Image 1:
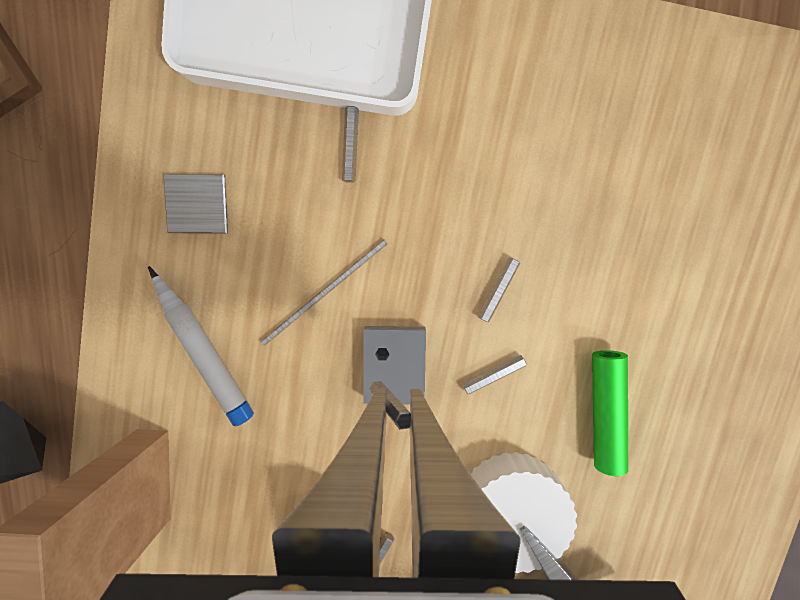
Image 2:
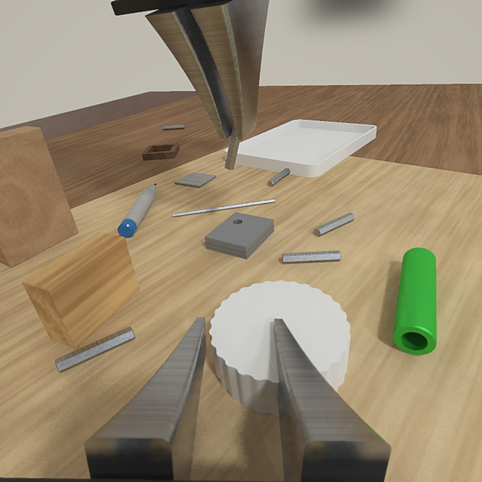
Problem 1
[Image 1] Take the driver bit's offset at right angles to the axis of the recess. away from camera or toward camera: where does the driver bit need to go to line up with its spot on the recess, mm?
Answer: toward camera, 2.8 mm
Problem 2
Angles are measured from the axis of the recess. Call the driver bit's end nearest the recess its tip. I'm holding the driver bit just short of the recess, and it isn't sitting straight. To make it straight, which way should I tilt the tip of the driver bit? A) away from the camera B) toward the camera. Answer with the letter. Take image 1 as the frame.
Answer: B
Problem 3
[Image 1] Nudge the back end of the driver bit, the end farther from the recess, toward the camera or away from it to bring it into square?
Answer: Away from it
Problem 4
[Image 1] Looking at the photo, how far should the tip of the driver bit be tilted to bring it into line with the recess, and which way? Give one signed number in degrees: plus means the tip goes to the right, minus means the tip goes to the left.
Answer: 18.2°
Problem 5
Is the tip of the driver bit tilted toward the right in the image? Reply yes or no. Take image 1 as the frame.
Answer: no
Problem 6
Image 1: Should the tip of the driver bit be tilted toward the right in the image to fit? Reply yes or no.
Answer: yes
